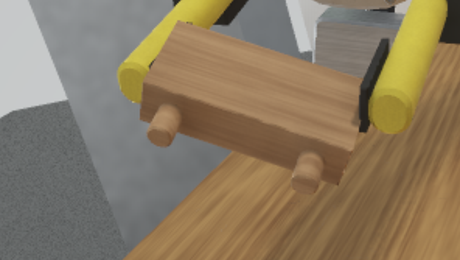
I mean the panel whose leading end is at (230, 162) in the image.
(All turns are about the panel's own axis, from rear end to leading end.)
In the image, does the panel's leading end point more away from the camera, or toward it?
Toward
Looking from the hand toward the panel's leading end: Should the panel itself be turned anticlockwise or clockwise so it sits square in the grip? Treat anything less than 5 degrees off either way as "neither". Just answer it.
Clockwise
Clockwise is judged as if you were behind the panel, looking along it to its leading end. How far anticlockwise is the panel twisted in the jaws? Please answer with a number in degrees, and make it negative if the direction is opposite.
17.5
